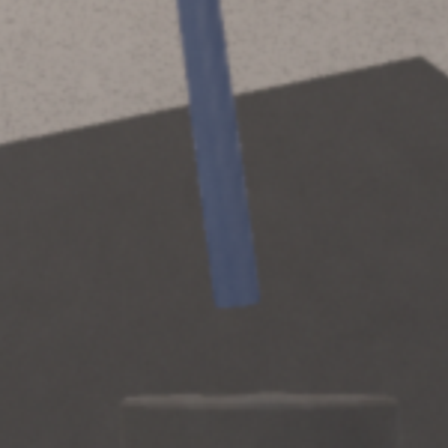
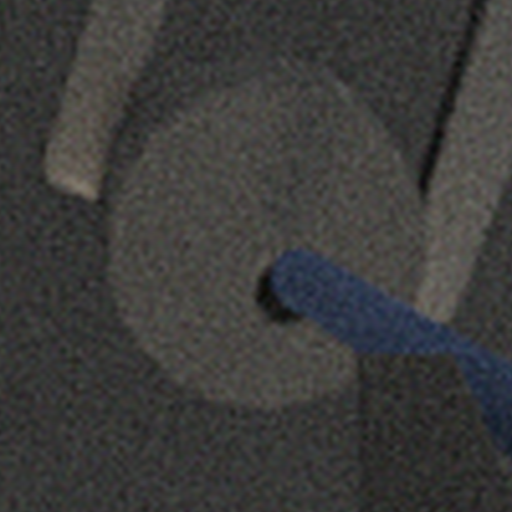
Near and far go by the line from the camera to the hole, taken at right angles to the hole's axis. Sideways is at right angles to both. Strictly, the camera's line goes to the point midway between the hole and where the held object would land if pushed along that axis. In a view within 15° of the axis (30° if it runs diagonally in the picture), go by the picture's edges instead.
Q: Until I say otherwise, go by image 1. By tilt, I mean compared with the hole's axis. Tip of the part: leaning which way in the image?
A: Right
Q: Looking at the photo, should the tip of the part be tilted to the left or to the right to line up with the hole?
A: To the left.
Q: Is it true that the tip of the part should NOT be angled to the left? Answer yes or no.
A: no
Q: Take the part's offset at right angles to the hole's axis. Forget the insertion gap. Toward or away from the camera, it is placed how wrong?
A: Too much toward the camera
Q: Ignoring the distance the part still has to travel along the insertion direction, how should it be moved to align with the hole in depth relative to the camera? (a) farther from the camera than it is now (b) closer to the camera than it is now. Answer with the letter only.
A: a
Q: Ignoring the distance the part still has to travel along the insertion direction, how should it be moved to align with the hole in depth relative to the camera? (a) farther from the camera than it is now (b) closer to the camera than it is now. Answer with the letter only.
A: a
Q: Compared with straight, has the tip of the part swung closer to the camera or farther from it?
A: farther
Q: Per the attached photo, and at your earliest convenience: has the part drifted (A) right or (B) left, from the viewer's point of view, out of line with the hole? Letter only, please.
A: A
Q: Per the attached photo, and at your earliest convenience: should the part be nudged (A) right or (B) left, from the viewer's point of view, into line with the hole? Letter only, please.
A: B
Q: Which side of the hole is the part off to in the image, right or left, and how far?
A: Right, 2 mm
